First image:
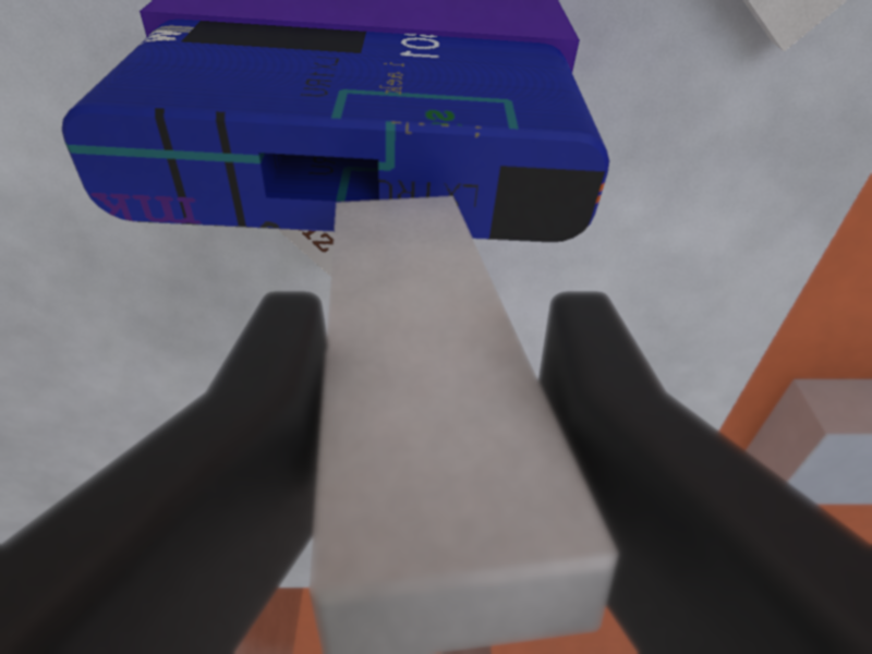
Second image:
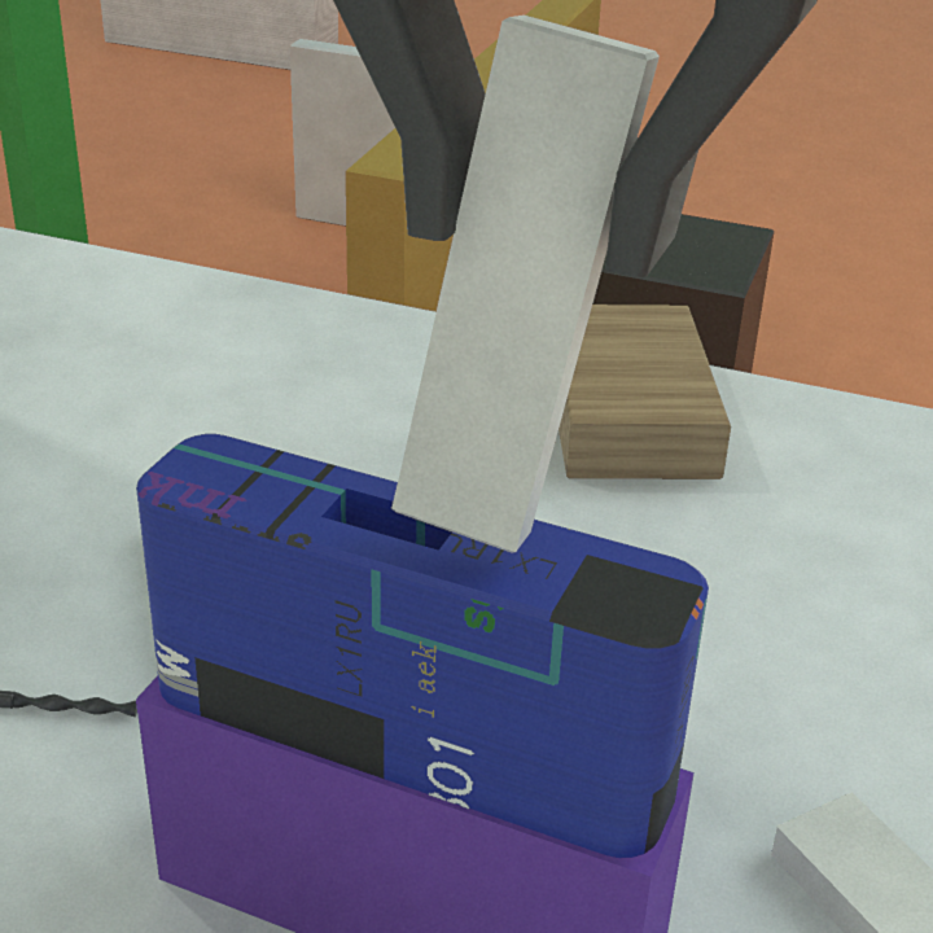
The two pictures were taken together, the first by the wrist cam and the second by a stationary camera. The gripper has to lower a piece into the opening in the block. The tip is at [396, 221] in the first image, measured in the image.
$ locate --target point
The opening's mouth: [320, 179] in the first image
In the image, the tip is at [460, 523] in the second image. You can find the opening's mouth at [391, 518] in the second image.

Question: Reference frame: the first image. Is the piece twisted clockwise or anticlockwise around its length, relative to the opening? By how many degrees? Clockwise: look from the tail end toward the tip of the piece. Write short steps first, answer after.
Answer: Across its tip, its midline runs from [342, 224] to [448, 218]
Matched to the opening, that would run from [342, 221] to [448, 221]
So it's rolled about 4° anticlockwise
Answer: anticlockwise, 4°
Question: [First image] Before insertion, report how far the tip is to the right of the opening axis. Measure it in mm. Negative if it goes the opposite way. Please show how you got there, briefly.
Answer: Tip at [396, 221], opening at [320, 179]
Gap along the axis ≈ 6.9 mm
Pushed straight in, it lands at [397, 202]
Its miss has a component of 79.8 px to the right
Scale that way ≈ 4.84 px/mm
Offset = 79.8 / 4.84 = 16.5 mm
Answer: 16.5
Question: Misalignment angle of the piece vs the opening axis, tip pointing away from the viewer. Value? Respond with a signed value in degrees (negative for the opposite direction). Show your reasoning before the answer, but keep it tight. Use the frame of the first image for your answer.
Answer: Tip at [396, 221]
50 mm back along its center line: [421, 359]
If it were straight, that would be at [379, 420]
The difference has a component of 58.0 px toward the viewer
At about 4.76 px/mm, that's 58.0 / 4.76 = 12.2 mm
Its tail end leans asin(12.2 / 50) = 14° that way, so its tip points away from the viewer
Answer: 14
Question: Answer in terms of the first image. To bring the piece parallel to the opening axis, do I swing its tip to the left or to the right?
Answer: right
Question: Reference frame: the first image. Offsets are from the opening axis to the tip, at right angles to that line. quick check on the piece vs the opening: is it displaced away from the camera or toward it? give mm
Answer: away from the camera, 1.8 mm
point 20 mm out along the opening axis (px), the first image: [305, 235]
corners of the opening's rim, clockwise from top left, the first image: [258, 152], [378, 159], [379, 203], [266, 197]
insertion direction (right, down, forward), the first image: [0.00, -0.70, 0.71]
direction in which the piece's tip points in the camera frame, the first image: [-0.12, -0.52, 0.85]
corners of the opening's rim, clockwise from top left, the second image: [346, 488], [461, 520], [438, 550], [320, 516]
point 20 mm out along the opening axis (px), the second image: [391, 426]
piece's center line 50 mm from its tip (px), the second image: [527, 254]
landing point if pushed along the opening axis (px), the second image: [459, 554]
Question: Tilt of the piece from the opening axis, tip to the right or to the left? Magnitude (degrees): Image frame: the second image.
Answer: left, 11°
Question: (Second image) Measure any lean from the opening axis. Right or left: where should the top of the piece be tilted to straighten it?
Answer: left
